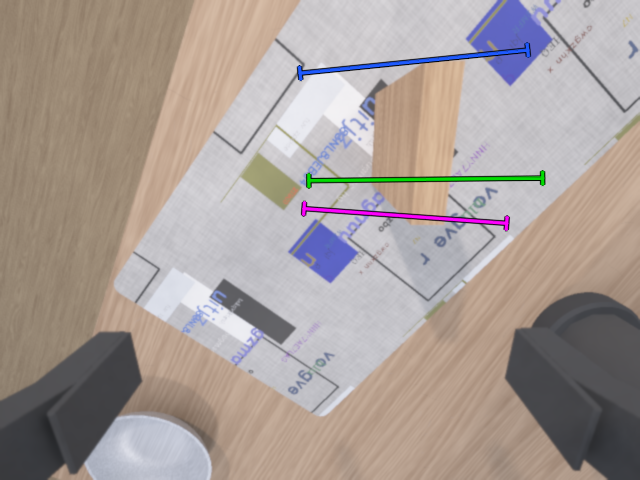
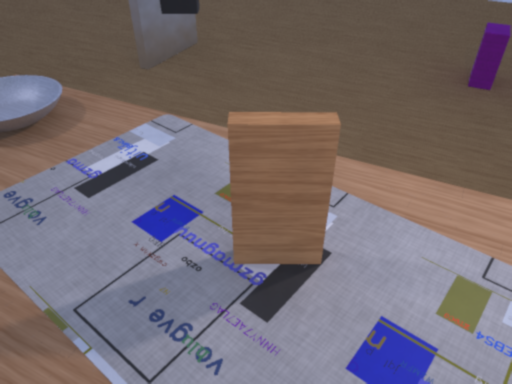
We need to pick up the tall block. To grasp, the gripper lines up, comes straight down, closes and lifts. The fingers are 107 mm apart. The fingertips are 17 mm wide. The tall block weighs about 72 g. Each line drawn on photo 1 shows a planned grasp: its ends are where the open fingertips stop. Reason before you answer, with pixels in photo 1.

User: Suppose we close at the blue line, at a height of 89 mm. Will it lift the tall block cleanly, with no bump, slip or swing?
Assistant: Open fingertips: [300, 73] and [527, 50]
Way in: clear.
The fingers overlap it by 31 mm from their tips.
Width at the pads: 15 mm
Once gripped, the pads press on it head-on.
Weight: about 72 g
Center of mass: [401, 143], 33 mm horizontally from the middle of where it's gripped
The pads can hold that.
Answer: Yes.
